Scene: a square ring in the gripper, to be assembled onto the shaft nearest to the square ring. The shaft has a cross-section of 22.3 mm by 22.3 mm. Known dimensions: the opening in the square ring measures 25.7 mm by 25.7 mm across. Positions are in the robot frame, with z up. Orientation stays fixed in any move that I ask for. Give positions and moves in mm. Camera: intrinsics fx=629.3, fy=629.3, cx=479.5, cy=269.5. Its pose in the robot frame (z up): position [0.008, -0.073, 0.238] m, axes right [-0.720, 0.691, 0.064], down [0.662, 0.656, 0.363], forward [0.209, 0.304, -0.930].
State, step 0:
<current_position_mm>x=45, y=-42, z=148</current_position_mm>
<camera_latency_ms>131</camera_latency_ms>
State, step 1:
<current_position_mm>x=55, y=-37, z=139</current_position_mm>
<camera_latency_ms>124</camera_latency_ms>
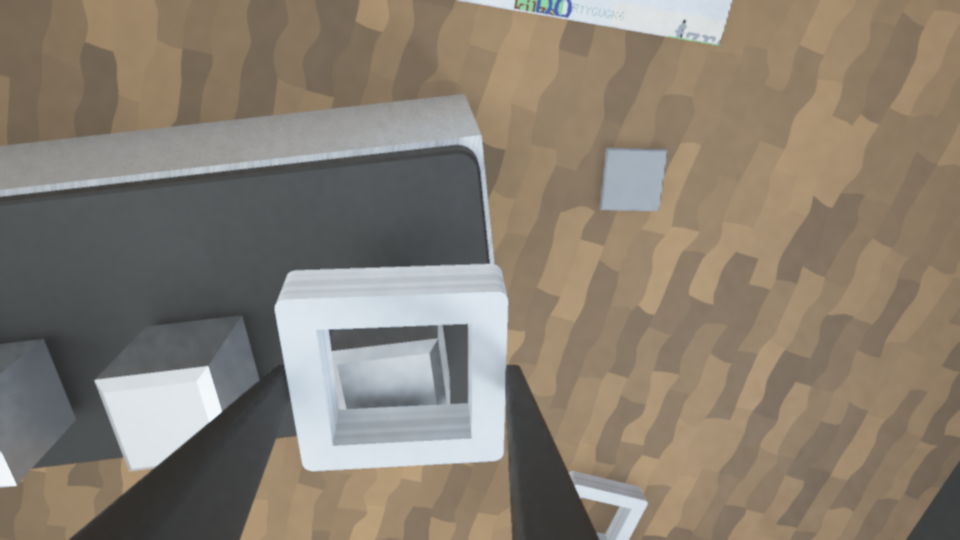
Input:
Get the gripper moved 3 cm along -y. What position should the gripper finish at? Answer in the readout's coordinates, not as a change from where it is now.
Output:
x=55, y=-67, z=139
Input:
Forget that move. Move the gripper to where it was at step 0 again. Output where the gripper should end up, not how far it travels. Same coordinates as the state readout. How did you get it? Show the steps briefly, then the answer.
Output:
Now at x=55, y=-37, z=139
Move by x=-10, y=-5, z=9
x: 55 - 10 = 45
y: -37 - 5 = -42
z: 139 + 9 = 148
So: x=45, y=-42, z=148
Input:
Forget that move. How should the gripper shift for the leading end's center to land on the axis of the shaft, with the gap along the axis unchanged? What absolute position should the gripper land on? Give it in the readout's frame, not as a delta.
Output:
x=66, y=-30, z=139
